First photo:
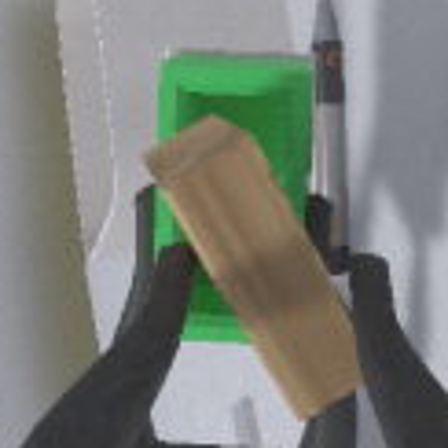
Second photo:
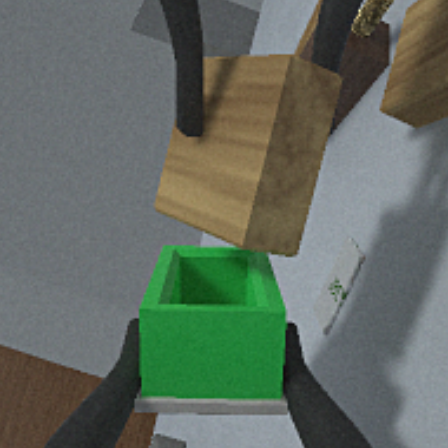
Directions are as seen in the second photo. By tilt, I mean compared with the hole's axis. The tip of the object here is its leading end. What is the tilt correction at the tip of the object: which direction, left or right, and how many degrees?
Right, 12.8°
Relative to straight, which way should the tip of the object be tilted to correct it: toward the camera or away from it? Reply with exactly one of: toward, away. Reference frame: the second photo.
away
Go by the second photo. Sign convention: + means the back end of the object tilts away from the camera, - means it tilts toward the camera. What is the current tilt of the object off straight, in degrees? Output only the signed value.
+5.6
